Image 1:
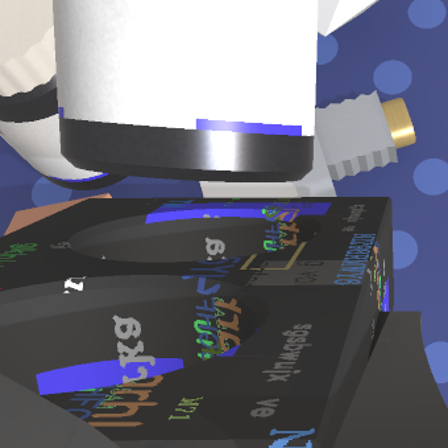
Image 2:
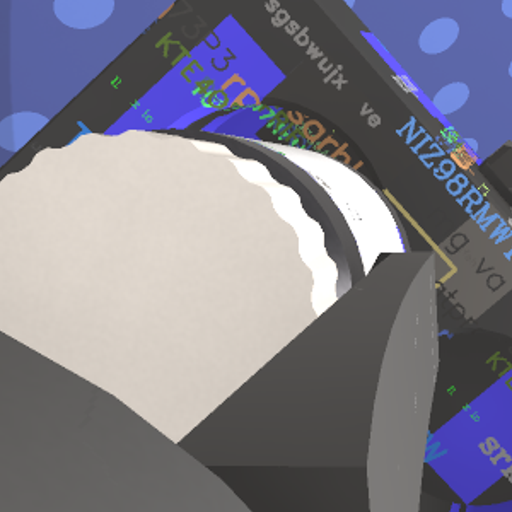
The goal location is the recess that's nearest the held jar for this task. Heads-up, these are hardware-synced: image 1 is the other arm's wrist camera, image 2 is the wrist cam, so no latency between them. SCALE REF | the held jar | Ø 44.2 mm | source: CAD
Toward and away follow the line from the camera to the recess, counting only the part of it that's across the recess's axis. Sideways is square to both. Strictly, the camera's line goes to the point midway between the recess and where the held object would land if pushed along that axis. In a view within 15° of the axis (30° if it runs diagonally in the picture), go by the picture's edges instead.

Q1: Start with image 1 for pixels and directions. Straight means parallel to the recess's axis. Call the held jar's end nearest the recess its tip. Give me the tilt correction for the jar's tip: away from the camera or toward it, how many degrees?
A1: Away from the camera, 4°
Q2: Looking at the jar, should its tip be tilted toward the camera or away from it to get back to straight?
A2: away
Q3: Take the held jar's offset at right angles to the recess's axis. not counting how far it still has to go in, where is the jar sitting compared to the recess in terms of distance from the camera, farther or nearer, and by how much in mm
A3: nearer, 11 mm
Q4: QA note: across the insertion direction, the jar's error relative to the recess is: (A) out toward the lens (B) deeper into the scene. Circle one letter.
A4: A
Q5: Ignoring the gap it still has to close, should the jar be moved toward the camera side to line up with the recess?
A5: No
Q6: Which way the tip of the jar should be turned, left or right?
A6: It should be turned to the right.
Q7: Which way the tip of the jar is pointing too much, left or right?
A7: It points too much to the left.
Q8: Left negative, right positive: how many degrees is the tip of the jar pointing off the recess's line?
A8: -6°
